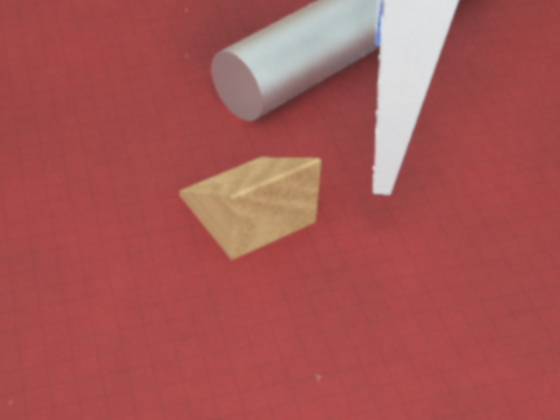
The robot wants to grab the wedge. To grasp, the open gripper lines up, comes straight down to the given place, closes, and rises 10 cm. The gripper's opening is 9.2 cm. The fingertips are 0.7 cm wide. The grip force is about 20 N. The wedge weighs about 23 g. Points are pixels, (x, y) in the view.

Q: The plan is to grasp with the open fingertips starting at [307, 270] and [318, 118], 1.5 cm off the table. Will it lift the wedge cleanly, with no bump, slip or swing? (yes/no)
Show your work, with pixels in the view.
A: Way in: clear.
The fingers overlap it by 2.1 cm from their tips.
They only catch its edge, so the first finger pushes it aside.
Answer: no
